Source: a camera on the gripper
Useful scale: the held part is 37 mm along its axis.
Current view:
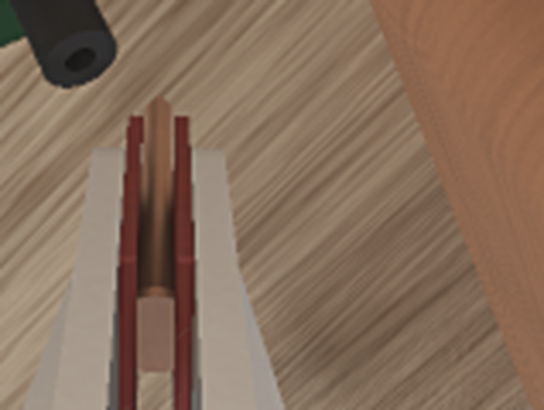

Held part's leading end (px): (159, 95)
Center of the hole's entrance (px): (80, 59)
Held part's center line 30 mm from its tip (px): (156, 272)
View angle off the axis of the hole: 51°
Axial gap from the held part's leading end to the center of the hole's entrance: 3.5 mm
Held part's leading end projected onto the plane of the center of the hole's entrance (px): (144, 68)
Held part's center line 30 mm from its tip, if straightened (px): (312, 380)
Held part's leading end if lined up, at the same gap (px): (94, 87)
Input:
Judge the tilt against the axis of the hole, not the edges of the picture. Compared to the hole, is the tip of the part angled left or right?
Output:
Right.
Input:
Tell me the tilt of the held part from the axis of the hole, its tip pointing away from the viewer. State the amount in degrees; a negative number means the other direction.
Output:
33
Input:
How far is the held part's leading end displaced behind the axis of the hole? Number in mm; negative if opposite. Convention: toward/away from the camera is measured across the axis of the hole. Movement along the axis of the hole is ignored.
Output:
5.6
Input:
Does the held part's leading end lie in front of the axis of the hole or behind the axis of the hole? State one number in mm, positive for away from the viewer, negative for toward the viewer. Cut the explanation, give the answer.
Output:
5.6
